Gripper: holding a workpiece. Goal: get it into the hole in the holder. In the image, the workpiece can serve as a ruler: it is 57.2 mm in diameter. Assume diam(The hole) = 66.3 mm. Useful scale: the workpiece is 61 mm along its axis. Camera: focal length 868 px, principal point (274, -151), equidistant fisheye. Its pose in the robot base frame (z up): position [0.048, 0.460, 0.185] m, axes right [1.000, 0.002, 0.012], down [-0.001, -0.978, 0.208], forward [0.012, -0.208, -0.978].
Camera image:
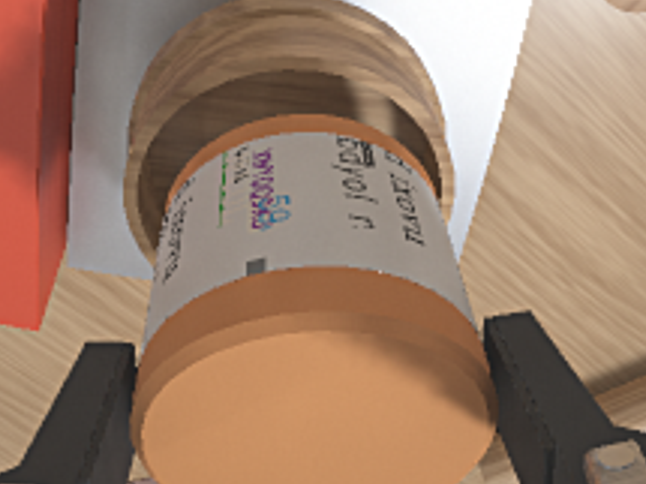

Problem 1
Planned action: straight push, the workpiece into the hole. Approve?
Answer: Yes. It's lined up and straight, so guide it straight in.
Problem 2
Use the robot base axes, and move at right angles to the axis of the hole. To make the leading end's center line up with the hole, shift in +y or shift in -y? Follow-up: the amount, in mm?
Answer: +y, 0.4 mm
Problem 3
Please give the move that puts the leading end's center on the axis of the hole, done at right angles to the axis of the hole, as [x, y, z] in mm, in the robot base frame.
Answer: [-2.3, 0.4, 0.0]
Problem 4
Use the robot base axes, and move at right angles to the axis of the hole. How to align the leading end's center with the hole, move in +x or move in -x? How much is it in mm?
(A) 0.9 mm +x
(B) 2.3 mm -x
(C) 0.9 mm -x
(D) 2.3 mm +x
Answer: B
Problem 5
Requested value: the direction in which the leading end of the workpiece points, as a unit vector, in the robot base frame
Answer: [0.00, 0.00, -1.00]
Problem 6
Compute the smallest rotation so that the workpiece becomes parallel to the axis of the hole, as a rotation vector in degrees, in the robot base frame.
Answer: [0, 0, 0]
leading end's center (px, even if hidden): (301, 225)
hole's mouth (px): (289, 203)
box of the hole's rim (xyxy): [137, 69, 440, 314]
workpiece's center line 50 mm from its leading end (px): (313, 400)
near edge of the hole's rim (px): (281, 70)
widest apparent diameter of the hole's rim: 304 px
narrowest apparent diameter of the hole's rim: 243 px
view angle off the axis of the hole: 35 deg
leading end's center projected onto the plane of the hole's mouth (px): (300, 205)
